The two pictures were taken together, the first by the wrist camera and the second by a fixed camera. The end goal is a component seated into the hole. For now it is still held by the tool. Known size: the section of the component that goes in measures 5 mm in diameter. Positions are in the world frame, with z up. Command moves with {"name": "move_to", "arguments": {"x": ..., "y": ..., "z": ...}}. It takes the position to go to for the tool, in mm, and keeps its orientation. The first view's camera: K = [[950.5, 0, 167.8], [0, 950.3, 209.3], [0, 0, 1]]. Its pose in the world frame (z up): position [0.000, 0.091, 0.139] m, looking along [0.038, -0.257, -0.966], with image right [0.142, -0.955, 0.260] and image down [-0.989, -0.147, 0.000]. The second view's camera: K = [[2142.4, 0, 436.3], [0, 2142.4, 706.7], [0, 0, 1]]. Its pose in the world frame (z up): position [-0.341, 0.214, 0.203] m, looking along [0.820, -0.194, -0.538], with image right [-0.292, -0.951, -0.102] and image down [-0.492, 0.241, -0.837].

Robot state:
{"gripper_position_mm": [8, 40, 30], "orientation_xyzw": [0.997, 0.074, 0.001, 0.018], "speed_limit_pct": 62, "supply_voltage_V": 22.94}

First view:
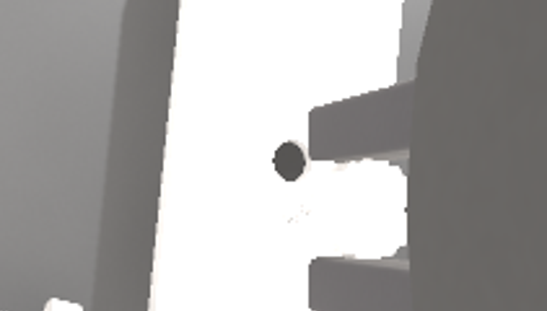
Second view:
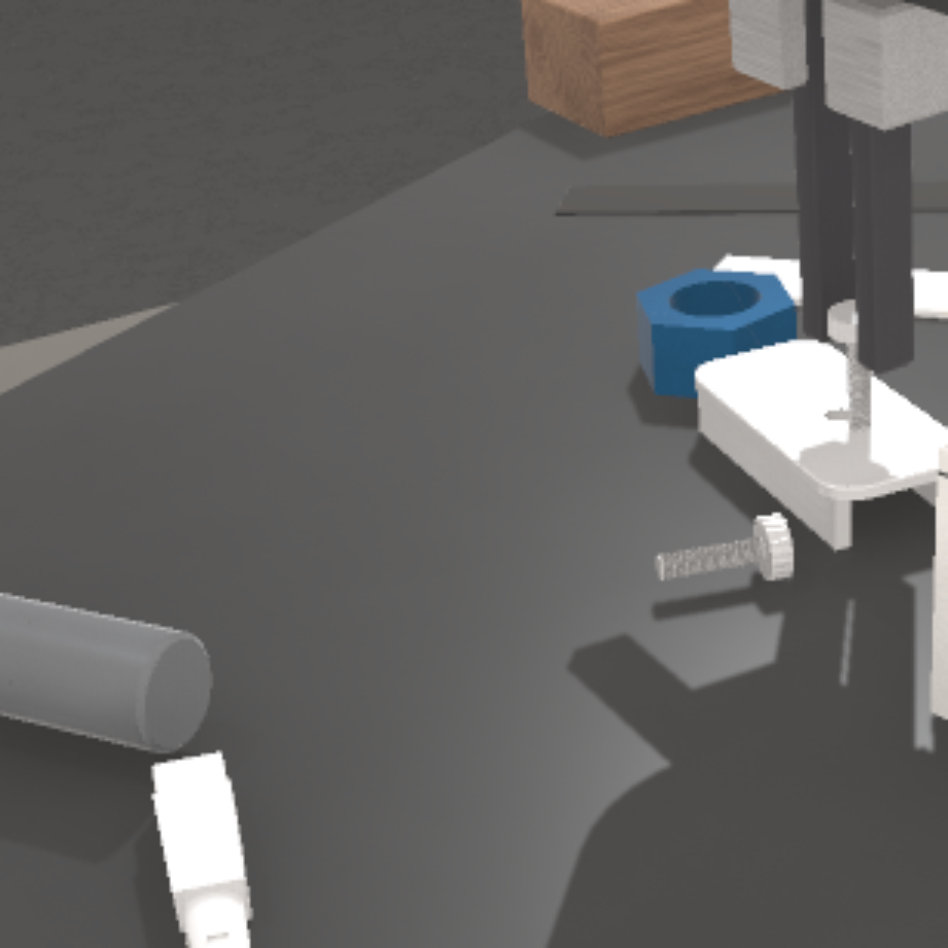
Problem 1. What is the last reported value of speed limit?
62%
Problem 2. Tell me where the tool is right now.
[8, 40, 30]
